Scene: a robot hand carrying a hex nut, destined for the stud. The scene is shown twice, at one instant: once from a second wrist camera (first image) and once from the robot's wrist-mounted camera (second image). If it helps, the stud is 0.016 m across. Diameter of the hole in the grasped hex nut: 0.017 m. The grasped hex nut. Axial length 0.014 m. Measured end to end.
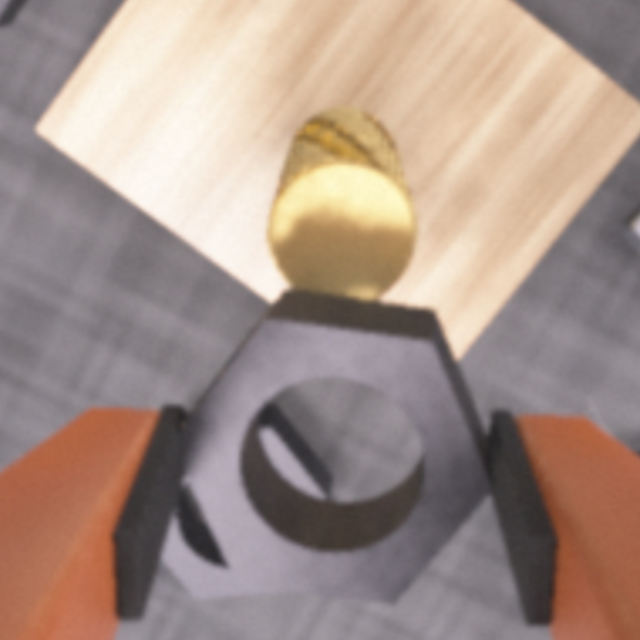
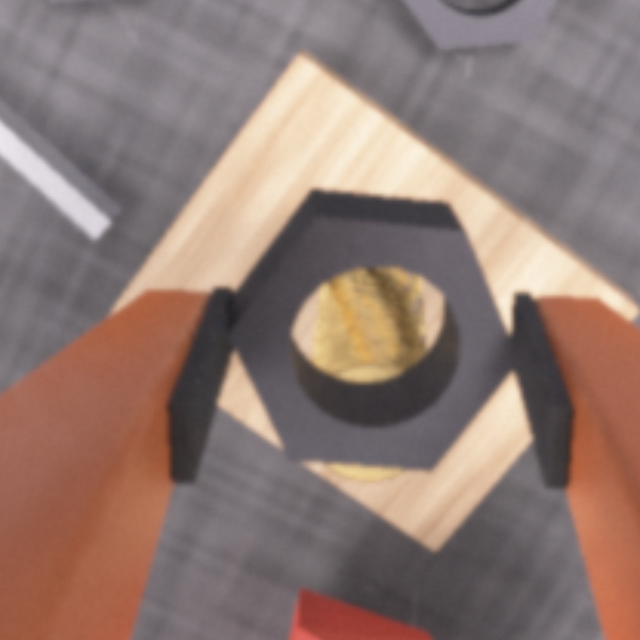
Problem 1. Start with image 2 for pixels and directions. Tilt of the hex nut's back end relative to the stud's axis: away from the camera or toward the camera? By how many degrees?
0°
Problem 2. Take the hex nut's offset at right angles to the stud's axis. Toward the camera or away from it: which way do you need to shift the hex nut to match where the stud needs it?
Away
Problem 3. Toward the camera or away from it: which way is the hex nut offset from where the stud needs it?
Toward
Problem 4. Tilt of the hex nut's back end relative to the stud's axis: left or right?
Right
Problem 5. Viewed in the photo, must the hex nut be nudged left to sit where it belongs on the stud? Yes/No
No
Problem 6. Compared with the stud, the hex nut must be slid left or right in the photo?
Right
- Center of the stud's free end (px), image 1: (341, 235)
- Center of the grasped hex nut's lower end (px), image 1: (343, 421)
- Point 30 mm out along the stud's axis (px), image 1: (341, 301)
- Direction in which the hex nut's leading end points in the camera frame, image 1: [0.04, -0.29, 0.96]
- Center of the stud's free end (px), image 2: (369, 425)
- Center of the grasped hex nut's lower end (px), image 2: (366, 308)
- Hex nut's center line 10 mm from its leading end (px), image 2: (373, 337)
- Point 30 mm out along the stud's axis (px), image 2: (367, 541)
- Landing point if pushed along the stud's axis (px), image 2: (366, 286)
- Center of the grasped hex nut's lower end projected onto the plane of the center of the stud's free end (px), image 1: (343, 397)
